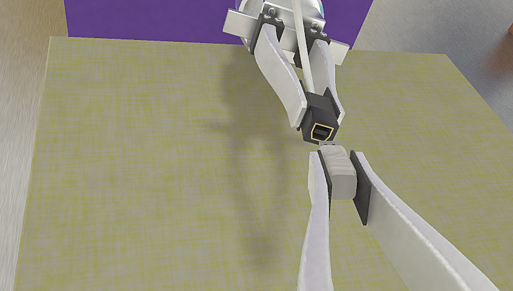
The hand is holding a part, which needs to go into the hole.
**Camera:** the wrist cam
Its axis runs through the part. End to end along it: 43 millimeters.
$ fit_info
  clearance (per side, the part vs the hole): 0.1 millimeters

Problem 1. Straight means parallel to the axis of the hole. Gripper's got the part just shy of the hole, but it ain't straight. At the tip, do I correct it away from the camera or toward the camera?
Toward

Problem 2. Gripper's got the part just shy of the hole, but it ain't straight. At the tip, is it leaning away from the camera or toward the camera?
Away

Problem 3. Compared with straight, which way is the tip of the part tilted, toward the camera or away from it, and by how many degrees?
Away from the camera, 14°

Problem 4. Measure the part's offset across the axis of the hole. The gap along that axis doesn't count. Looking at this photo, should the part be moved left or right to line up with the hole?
It should be moved left.

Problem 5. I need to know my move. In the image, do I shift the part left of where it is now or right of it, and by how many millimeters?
Left of it, 1 mm

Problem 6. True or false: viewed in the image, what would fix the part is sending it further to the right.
False

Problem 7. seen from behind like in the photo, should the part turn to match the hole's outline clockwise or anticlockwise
clockwise

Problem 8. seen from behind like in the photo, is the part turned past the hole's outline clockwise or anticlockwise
anticlockwise

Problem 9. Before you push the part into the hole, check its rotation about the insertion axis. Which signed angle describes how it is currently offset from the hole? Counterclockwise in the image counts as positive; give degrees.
+18°
